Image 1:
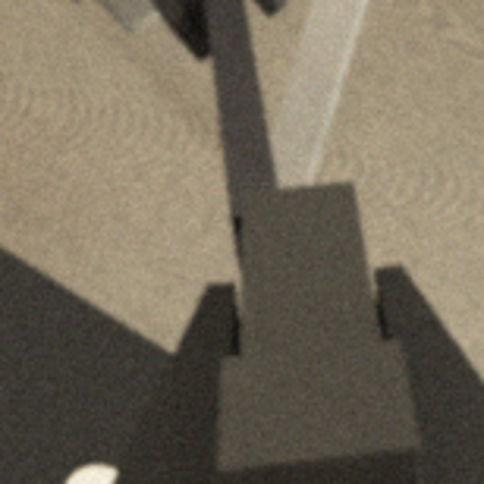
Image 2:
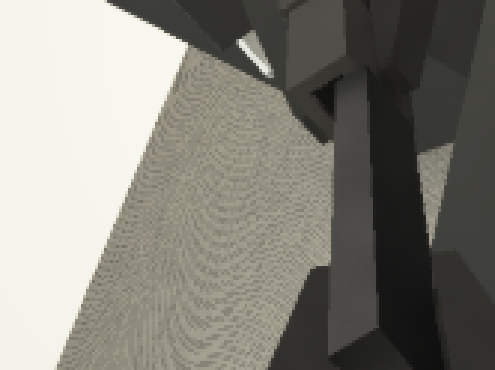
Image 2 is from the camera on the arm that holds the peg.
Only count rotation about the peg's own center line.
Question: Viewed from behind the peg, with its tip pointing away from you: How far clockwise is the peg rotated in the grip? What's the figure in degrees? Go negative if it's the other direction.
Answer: -28
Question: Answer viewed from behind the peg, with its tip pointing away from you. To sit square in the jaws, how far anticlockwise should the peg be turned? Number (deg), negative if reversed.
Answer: -28
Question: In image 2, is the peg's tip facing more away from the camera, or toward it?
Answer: away
